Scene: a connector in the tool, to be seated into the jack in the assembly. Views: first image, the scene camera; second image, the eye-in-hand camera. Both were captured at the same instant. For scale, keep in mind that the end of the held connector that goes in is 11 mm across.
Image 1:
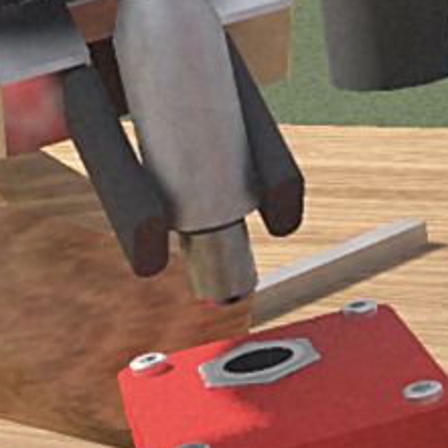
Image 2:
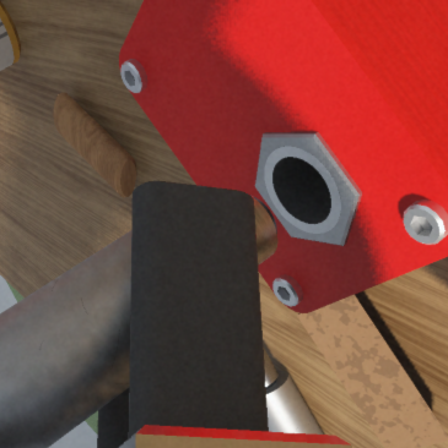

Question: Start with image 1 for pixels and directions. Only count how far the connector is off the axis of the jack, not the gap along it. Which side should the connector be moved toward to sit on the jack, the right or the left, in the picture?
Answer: right
